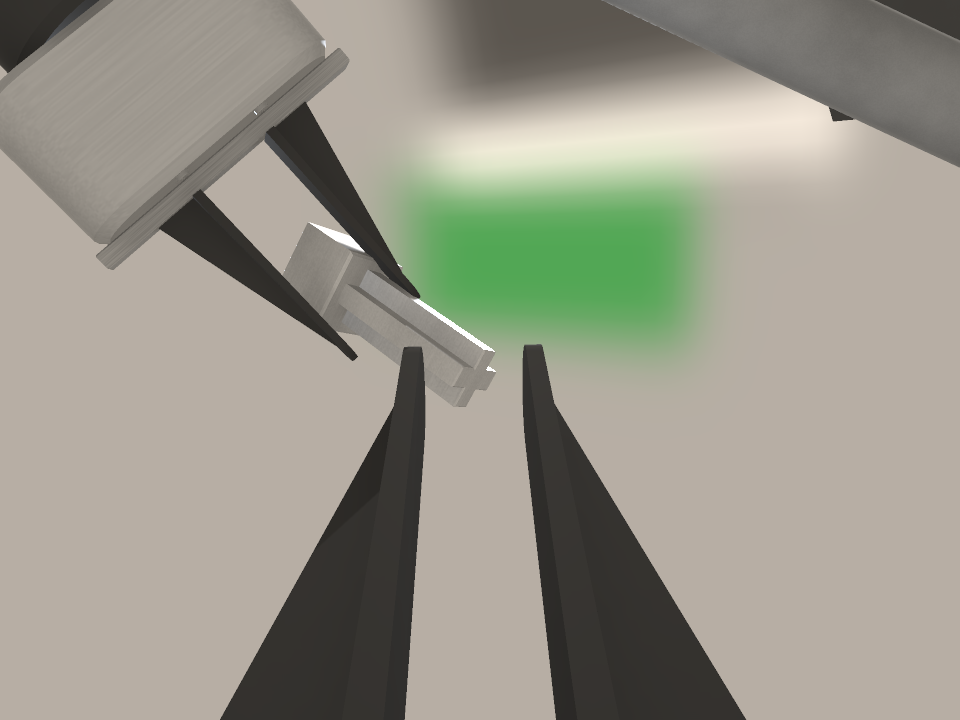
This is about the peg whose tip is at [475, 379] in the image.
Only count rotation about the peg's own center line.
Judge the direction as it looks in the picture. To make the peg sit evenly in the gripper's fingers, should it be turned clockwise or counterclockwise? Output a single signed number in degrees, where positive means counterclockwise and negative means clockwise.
-26

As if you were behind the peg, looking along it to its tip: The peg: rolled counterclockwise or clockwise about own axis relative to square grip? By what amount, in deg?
Clockwise, 26°

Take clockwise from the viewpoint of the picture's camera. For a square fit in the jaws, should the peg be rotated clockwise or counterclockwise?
Clockwise
